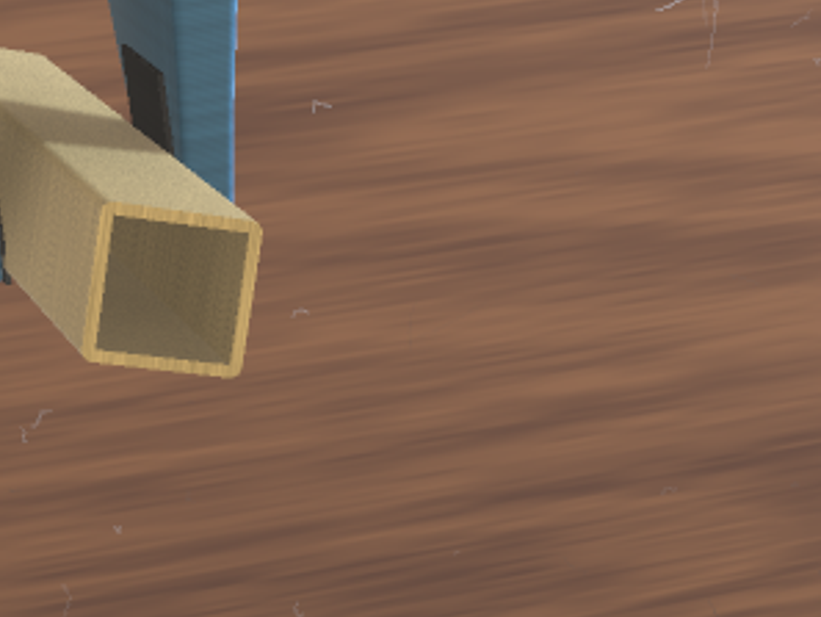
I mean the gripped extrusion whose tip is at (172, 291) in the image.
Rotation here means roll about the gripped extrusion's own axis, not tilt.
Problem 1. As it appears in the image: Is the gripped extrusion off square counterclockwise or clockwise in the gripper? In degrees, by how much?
clockwise, 17 deg
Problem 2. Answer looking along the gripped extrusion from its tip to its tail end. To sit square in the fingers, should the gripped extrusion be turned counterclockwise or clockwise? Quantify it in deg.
counterclockwise, 17 deg
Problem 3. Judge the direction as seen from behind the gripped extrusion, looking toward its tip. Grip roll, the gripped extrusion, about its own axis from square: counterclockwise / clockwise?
counterclockwise
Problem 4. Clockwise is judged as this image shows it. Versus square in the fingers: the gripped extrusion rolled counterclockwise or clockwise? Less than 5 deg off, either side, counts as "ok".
clockwise
